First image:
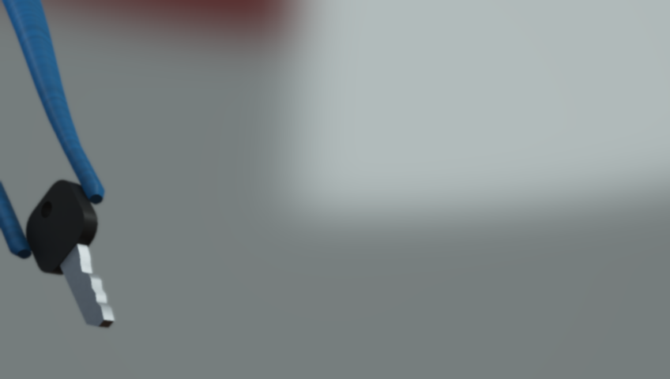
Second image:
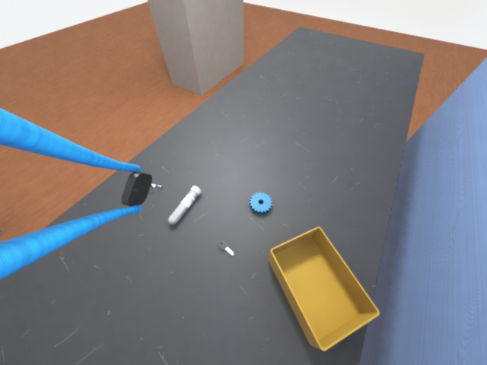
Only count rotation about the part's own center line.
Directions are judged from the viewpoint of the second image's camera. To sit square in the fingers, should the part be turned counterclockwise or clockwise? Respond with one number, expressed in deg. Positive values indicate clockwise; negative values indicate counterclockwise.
-19
